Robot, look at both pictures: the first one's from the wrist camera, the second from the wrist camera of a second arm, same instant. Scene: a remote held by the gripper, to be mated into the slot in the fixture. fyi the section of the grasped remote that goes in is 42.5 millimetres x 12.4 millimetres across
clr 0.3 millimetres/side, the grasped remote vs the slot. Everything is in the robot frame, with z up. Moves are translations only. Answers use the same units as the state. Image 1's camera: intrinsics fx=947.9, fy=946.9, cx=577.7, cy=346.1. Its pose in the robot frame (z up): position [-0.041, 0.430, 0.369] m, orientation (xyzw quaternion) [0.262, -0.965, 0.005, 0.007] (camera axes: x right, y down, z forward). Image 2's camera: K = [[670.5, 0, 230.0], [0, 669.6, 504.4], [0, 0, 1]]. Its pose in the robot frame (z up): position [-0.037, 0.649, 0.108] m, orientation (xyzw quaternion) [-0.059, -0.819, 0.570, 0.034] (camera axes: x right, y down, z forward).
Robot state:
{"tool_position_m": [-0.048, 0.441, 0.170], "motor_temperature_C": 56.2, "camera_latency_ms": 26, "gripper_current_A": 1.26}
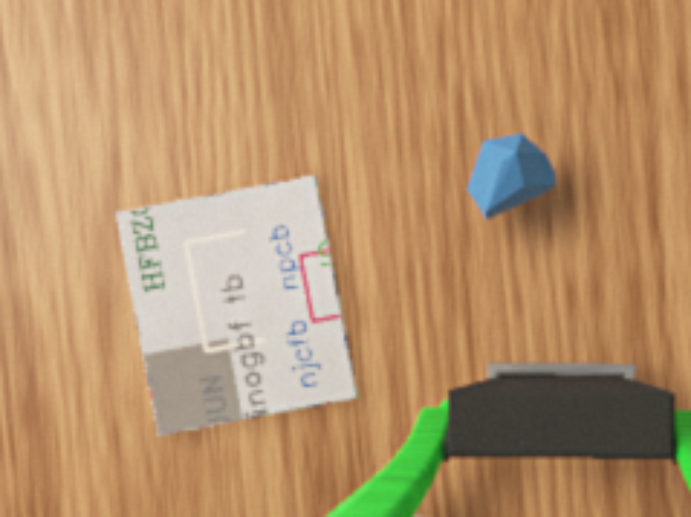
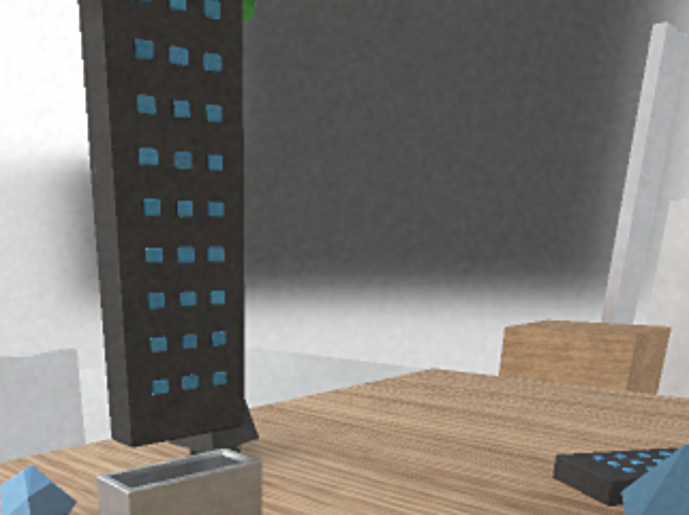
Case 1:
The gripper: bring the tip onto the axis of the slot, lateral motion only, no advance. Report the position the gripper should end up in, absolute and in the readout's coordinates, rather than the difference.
[-0.048, 0.441, 0.170]
